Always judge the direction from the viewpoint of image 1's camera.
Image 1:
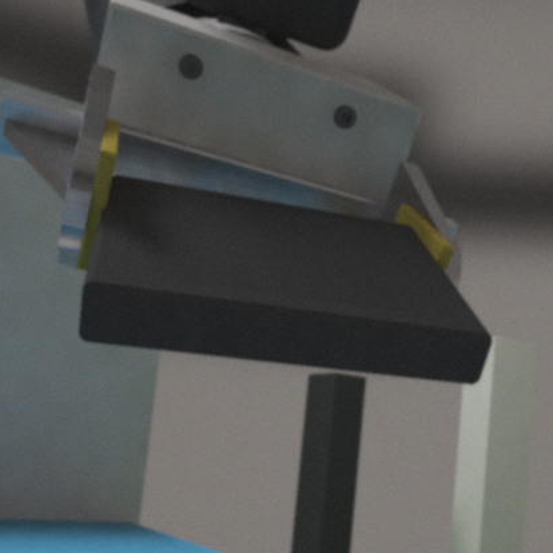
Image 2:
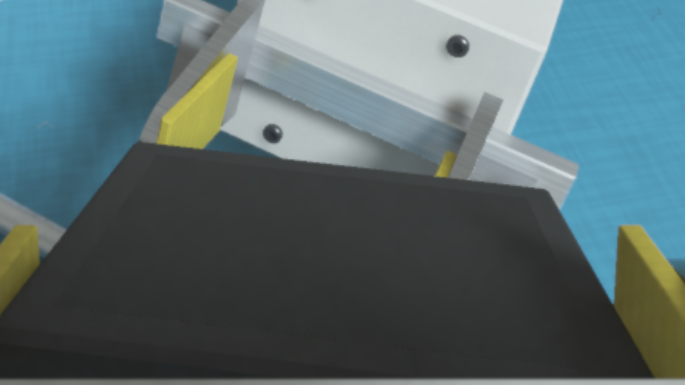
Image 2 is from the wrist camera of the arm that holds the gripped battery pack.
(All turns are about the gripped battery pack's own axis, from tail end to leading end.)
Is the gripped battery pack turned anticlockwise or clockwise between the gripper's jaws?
anticlockwise
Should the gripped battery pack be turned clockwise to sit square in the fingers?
yes
